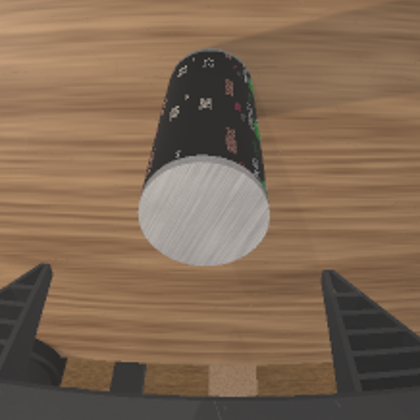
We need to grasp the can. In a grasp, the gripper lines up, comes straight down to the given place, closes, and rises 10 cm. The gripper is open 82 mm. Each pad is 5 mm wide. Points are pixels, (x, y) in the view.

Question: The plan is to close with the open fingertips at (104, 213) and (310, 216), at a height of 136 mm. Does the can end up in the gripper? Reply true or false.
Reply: false
